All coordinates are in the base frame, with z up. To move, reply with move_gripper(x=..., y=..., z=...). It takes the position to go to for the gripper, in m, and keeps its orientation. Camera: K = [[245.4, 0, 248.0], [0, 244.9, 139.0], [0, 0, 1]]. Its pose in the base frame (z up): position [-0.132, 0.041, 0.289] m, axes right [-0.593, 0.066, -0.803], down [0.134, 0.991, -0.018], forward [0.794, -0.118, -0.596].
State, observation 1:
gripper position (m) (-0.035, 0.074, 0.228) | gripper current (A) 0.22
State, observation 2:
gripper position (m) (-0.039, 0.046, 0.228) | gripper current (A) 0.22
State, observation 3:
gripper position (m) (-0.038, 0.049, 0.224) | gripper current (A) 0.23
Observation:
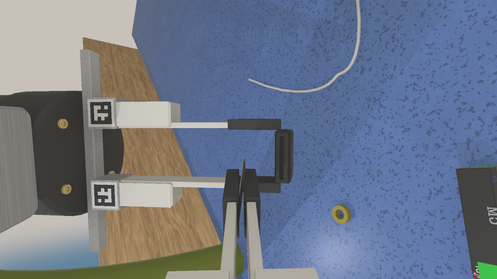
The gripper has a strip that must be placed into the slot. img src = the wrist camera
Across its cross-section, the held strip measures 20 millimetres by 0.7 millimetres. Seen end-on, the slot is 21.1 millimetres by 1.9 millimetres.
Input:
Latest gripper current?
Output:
0.23 A
